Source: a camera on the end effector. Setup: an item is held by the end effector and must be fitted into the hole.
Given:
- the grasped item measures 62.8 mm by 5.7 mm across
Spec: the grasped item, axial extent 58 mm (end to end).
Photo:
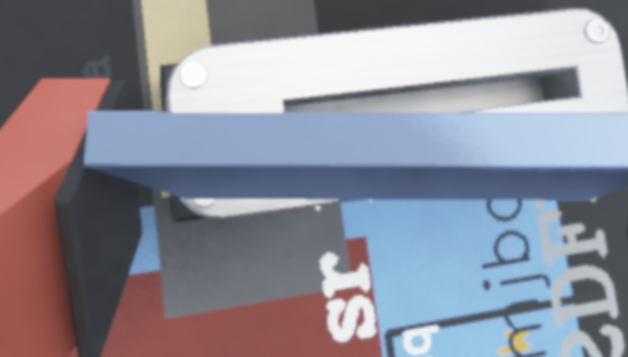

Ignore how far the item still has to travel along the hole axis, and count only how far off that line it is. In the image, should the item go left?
No
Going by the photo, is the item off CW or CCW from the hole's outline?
It's off 8° CW.
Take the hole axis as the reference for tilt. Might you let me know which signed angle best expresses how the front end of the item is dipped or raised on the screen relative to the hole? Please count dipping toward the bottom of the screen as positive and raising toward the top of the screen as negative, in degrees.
+4°
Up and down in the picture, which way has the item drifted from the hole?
Down
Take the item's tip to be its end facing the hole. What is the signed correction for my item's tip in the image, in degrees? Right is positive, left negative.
-12°
